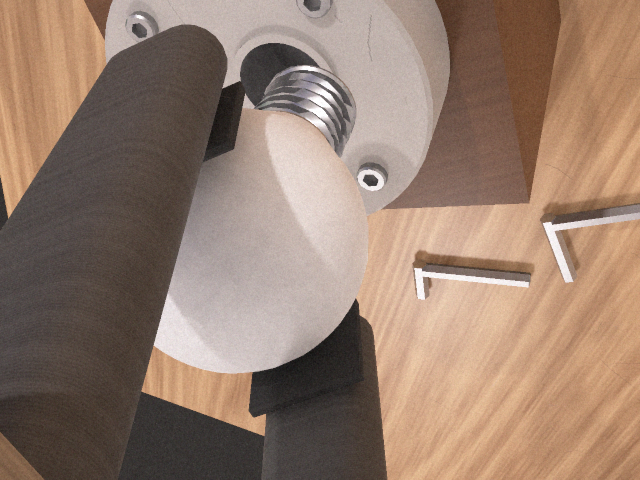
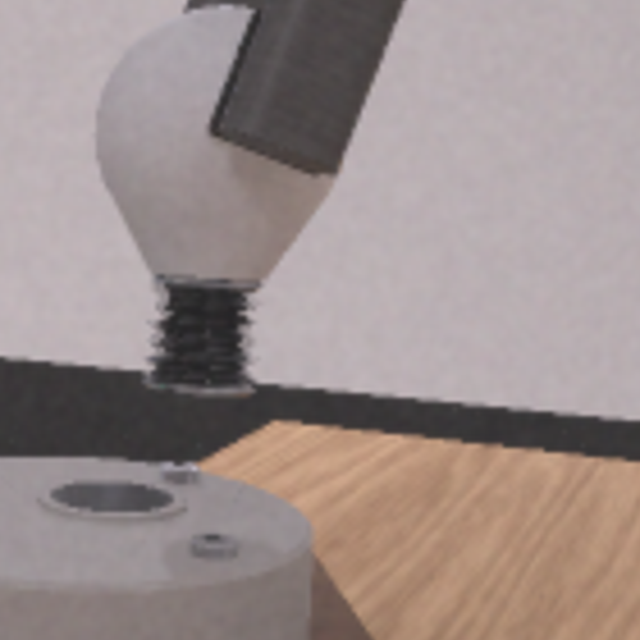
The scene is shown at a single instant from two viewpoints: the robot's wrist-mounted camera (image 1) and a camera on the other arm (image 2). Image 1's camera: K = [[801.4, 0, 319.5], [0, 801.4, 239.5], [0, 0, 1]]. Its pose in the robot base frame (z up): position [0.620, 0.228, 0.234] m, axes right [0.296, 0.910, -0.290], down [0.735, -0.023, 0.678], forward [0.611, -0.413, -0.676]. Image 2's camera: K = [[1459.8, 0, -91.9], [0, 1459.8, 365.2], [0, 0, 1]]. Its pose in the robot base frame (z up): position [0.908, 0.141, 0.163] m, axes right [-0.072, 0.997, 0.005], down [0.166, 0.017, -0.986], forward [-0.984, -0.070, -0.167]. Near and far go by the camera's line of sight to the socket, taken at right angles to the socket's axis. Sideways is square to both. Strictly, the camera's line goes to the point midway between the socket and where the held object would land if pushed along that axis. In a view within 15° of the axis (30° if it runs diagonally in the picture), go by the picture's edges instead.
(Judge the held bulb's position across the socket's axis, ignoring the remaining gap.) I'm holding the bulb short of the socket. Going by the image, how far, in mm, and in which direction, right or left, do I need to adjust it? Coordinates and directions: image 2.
12.3 mm, left
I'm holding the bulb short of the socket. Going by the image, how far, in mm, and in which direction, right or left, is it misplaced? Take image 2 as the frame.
12.3 mm, right
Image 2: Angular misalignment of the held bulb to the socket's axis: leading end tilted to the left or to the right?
Left
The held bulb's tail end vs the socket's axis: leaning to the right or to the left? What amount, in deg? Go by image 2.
Right, 3°
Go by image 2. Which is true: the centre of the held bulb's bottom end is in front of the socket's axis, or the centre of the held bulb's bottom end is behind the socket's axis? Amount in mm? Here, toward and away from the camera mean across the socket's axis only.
Behind, 5.3 mm
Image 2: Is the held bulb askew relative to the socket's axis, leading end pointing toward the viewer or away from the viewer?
Toward
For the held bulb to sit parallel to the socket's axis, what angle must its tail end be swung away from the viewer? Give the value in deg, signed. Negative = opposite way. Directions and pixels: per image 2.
-5
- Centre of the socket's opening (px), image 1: (283, 84)
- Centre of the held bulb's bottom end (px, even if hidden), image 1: (312, 106)
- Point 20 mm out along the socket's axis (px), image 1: (248, 144)
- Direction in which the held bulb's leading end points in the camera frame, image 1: [0.26, -0.61, 0.75]
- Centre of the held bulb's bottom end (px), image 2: (197, 389)
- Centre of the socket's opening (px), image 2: (111, 496)
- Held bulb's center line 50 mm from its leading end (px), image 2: (225, 55)
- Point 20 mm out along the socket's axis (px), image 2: (115, 365)
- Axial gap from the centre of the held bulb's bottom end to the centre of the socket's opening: 15.9 mm
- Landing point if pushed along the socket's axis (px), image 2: (194, 491)
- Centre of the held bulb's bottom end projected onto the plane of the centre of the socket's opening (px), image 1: (336, 59)
